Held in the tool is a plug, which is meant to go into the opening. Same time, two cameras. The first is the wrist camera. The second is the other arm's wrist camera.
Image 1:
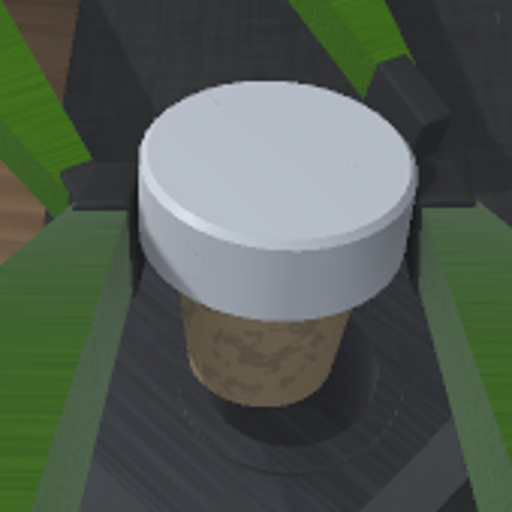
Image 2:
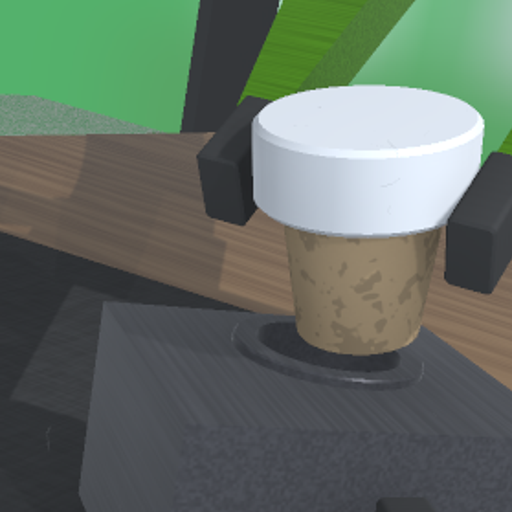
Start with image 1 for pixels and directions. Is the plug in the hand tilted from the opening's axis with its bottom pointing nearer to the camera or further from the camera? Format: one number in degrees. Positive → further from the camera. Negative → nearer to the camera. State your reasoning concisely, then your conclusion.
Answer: Bottom at (260, 353)
30 mm back along its center line: (274, 205)
If it were straight, that would be at (256, 242)
The difference has a component of 40.8 px further from the camera
At about 5.73 px/mm, that's 40.8 / 5.73 = 7.1 mm
Its upper end leans asin(7.1 / 30) = 14° that way, so its bottom points nearer to the camera
So: -14
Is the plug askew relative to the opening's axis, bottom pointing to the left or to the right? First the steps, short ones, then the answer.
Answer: Bottom at (260, 353)
30 mm back along its center line: (274, 205)
If it were straight, that would be at (256, 242)
The difference has a component of 18.2 px to the right
At about 7.16 px/mm, that's 18.2 / 7.16 = 2.5 mm
Its upper end leans asin(2.5 / 30) = 5° that way, so its bottom points to the left
So: Left
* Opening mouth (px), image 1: (290, 368)
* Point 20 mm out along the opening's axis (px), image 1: (291, 301)
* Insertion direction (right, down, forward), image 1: [-0.01, 0.64, 0.77]
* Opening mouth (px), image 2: (328, 345)
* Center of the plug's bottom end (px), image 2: (357, 326)
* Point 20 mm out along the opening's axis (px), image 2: (351, 241)
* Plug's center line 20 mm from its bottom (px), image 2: (362, 224)
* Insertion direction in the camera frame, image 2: [-0.16, 0.90, 0.41]
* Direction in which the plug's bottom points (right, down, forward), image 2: [0.04, 0.83, 0.56]
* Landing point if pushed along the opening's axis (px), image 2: (351, 352)
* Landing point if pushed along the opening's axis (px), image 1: (260, 370)
